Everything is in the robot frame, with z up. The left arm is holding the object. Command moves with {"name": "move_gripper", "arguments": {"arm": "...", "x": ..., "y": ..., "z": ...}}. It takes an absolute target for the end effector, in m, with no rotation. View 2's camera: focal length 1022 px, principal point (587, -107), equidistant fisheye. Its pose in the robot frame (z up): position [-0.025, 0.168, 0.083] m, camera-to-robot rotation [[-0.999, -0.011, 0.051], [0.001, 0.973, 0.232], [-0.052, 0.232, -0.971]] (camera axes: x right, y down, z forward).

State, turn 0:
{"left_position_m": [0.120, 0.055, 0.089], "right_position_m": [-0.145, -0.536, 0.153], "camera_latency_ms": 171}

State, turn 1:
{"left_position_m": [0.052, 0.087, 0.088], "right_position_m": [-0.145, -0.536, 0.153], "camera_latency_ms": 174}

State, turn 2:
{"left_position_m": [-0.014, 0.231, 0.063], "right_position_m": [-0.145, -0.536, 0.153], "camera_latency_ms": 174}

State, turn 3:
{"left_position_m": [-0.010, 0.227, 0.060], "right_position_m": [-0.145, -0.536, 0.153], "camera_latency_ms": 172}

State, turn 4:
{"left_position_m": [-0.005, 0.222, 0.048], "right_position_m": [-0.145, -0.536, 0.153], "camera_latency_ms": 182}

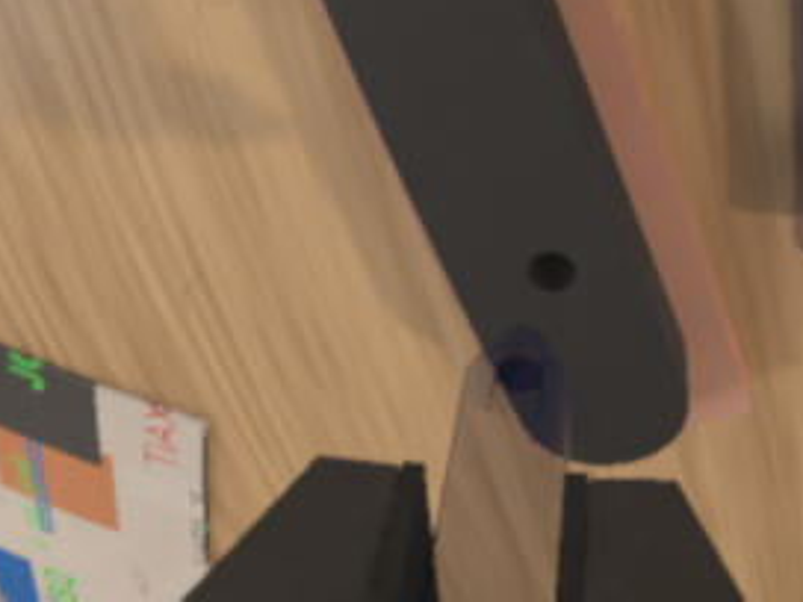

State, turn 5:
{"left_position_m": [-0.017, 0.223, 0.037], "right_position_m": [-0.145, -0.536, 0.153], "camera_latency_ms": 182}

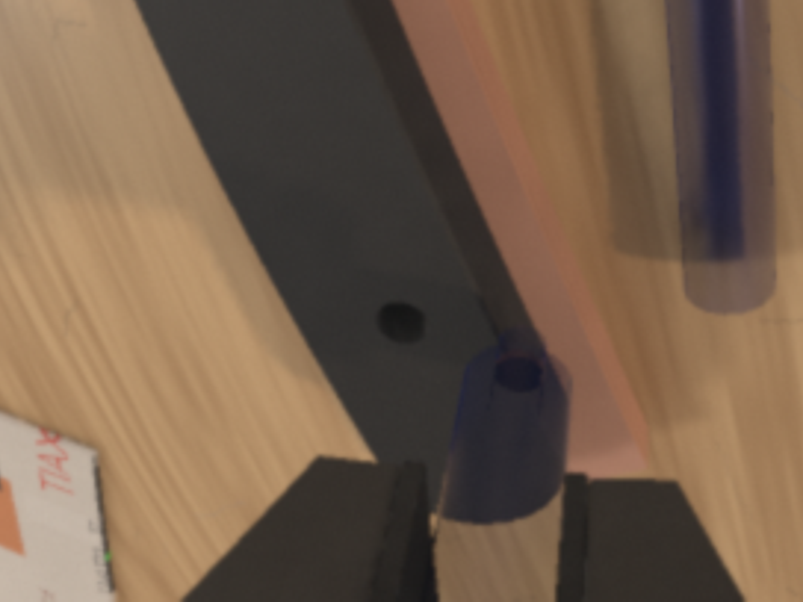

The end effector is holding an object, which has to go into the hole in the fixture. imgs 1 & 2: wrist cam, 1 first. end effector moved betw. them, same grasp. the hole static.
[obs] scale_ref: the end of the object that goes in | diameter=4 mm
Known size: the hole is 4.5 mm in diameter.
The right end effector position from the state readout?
[-0.145, -0.536, 0.153]
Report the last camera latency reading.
182 ms
